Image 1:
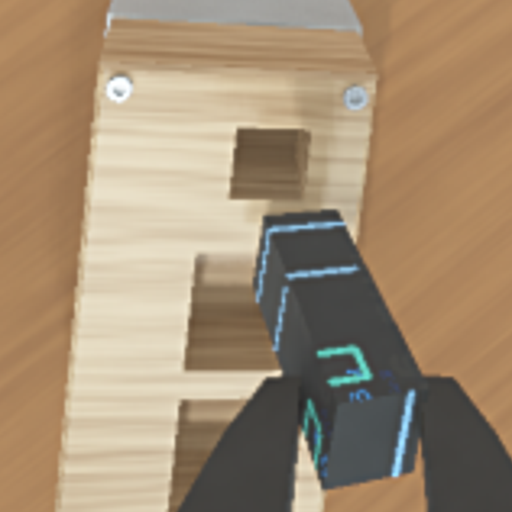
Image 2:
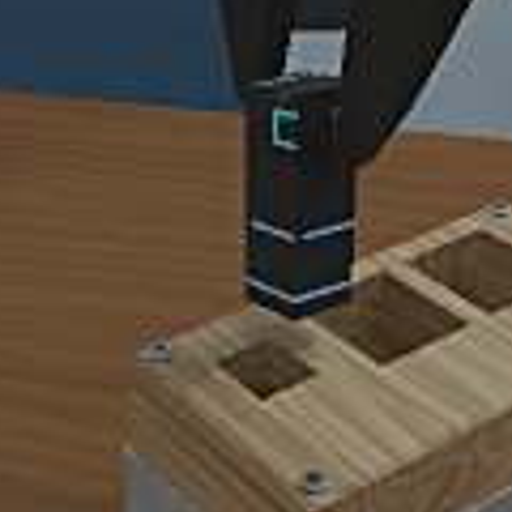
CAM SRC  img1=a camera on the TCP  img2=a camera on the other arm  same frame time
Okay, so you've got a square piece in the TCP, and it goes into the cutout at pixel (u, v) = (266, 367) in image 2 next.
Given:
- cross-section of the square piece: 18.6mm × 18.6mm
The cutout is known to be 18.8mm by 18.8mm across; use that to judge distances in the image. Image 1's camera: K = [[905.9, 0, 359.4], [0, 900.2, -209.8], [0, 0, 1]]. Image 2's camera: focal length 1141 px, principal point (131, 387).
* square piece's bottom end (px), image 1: (295, 246)
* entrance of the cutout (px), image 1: (270, 164)
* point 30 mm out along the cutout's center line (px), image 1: (280, 234)
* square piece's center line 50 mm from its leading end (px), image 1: (368, 420)
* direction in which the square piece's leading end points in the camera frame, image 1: [-0.35, -0.20, 0.92]
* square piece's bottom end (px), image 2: (298, 301)
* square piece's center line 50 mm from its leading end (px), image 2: (302, 100)
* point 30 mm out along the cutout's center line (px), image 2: (275, 264)
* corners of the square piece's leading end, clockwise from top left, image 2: (246, 299), (302, 282), (351, 303), (293, 321)
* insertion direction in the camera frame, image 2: [0.01, 0.78, 0.62]
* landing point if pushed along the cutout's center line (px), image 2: (294, 333)
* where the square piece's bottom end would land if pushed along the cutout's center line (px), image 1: (291, 222)
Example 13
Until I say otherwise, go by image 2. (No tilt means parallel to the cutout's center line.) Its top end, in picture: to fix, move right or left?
right
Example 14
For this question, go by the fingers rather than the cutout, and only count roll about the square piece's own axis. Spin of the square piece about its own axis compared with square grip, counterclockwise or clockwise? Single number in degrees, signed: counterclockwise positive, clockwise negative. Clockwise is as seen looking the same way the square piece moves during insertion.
-10
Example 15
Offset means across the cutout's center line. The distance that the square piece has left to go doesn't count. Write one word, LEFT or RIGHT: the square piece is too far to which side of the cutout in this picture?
RIGHT
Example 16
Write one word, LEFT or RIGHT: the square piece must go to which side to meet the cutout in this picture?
LEFT
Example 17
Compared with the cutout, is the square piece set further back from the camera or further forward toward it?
Further back
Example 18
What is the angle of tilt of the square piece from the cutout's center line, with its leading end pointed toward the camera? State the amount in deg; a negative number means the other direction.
12
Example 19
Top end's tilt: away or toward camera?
away
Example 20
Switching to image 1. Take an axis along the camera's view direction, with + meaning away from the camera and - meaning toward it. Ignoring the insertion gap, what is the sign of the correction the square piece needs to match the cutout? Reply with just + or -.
-
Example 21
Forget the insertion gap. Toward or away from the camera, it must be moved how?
Toward the camera
